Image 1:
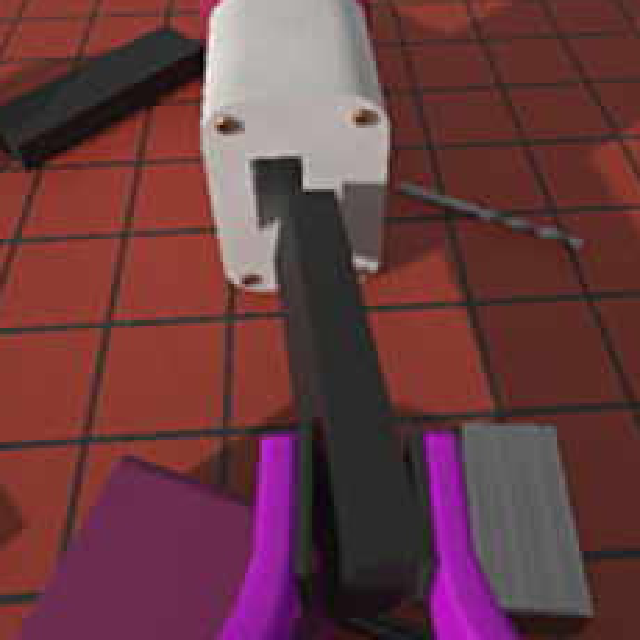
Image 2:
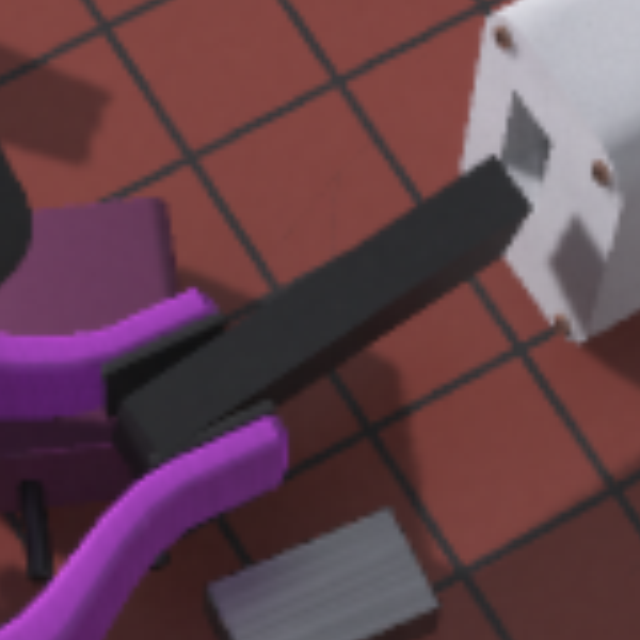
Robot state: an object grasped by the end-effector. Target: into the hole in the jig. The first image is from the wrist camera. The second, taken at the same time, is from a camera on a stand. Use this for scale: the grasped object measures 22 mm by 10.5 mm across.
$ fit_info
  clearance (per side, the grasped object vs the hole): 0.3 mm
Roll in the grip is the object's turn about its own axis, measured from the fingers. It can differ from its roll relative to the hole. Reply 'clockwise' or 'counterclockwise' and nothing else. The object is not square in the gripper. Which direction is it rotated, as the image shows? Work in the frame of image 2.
clockwise
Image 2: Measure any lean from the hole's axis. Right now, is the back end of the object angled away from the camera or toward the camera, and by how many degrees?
Toward the camera, 2 degrees
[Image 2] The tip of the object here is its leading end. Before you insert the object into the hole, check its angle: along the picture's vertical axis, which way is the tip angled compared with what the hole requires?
Up
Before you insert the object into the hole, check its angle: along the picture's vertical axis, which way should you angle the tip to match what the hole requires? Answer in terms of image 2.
Down
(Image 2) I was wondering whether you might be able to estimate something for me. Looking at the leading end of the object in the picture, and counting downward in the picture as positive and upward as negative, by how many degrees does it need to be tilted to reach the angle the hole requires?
+5°
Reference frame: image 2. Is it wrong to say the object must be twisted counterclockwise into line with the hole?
No
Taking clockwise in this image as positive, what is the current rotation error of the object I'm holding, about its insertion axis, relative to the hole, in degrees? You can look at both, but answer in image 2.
+11°
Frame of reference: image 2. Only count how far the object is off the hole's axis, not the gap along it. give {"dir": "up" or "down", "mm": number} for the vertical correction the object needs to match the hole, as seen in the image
{"dir": "up", "mm": 5.3}
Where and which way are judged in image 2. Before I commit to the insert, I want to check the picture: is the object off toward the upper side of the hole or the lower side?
It's off toward the lower side in the picture.
